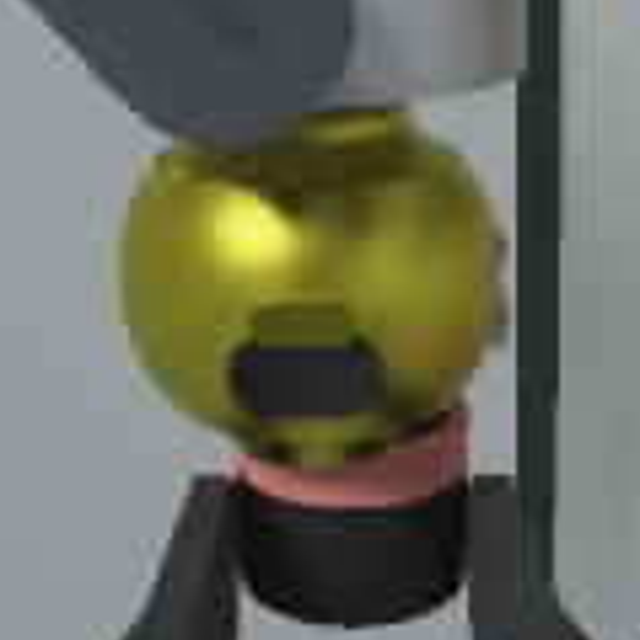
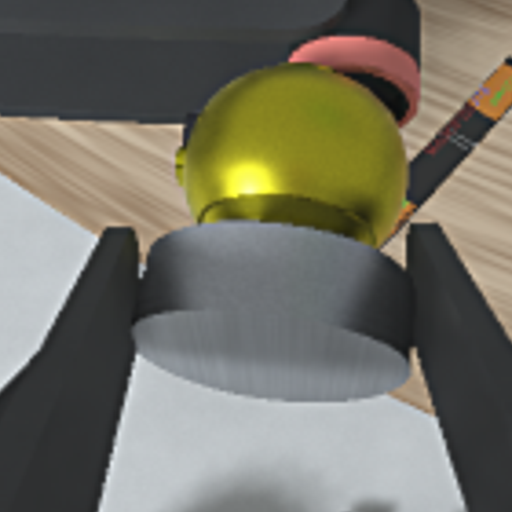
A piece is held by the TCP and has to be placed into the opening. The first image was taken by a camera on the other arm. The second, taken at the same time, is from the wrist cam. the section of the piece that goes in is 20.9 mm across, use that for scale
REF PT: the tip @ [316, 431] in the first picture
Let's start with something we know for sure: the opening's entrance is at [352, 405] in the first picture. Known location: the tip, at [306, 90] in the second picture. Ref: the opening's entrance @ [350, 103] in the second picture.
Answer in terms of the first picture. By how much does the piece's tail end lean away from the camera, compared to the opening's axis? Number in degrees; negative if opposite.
-1
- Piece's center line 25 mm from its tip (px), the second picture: [292, 195]
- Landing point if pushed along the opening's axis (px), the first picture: [316, 435]
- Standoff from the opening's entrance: 0.4 mm
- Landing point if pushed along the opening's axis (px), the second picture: [307, 89]
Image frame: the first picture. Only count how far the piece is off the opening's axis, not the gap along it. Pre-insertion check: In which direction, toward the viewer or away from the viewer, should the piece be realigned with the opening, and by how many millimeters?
Away from the viewer, 9.2 mm
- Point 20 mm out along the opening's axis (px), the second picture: [344, 186]
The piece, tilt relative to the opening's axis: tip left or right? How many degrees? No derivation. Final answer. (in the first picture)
Right, 1 deg
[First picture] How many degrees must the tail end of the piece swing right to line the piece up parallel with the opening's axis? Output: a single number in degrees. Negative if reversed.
1
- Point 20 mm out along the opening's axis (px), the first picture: [351, 252]
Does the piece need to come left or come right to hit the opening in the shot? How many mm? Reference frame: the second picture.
Right, 9.3 mm
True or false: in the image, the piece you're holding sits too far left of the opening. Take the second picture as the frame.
True
